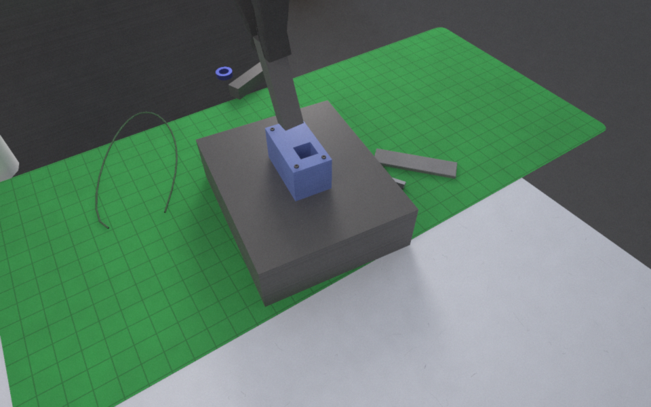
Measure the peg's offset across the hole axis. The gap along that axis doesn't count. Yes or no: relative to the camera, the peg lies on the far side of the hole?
Yes
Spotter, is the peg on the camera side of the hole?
No
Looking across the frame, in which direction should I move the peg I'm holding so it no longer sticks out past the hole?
To the right.
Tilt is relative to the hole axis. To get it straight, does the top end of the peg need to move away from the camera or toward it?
Toward
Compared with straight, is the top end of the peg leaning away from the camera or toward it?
Away
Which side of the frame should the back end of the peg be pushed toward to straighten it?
Right
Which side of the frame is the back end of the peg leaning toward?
Left
